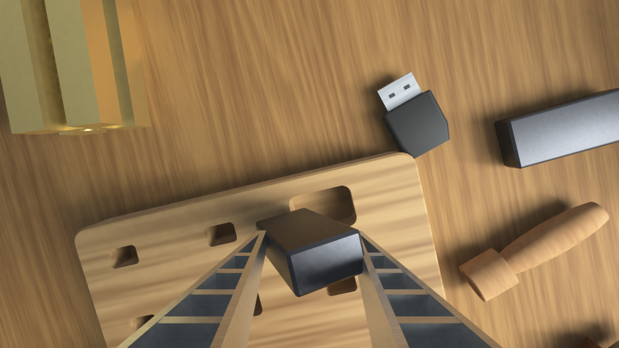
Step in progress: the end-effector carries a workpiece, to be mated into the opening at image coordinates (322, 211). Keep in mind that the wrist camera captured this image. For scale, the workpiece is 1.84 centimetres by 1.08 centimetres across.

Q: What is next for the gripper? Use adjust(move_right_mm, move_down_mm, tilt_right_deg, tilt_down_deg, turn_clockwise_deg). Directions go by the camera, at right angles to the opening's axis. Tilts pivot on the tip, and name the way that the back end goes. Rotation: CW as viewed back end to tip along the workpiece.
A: adjust(13.1, -5.1, -22, 4, -1)
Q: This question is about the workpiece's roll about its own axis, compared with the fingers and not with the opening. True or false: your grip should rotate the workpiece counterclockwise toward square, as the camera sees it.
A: False
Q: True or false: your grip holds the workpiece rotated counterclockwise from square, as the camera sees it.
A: True
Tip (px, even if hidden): [284, 228]
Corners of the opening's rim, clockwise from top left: [287, 198], [349, 183], [358, 224], [297, 238]
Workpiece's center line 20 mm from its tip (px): [301, 242]
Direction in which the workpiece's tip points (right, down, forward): [-0.32, -0.03, 0.95]
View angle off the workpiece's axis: 18°
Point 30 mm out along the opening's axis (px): [321, 235]
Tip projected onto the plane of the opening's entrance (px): [286, 224]
